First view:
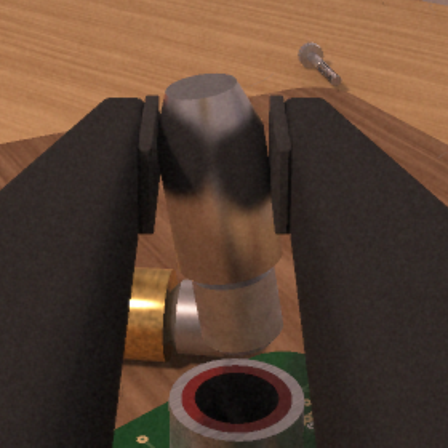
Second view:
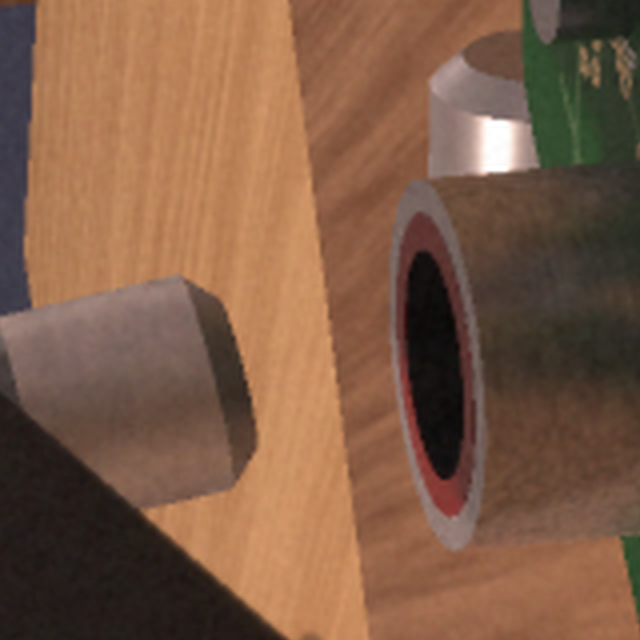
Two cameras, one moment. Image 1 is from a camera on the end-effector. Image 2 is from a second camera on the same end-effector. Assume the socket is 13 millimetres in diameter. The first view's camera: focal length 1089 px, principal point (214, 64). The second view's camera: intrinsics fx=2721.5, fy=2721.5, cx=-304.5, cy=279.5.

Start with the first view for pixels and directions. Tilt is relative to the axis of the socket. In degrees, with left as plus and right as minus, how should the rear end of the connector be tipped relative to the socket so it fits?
-9°

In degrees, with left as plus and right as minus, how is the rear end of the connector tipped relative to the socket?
+9°

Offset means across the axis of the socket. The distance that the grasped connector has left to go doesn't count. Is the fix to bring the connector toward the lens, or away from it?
Away from the lens, 1.2 mm.

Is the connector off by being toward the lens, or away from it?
Toward the lens, 1.2 mm.

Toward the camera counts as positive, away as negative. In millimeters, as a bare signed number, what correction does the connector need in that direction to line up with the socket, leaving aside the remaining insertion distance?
-1.2

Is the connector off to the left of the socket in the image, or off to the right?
It's off to the right.
